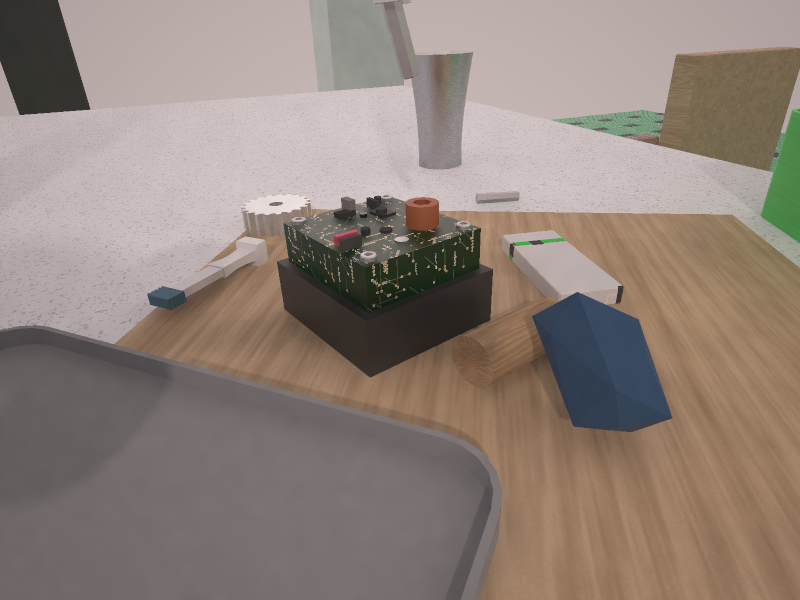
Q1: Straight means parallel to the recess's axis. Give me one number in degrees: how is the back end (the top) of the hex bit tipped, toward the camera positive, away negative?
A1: +10.7°

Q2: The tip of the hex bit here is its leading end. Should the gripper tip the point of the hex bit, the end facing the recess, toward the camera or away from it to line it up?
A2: Toward the camera

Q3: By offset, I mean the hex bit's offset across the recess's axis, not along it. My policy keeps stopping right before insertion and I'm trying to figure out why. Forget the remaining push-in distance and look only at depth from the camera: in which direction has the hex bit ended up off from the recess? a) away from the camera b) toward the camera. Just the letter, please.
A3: a

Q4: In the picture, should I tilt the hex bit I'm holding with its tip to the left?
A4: Yes

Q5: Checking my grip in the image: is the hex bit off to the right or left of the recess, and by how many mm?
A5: Left, 3.6 mm
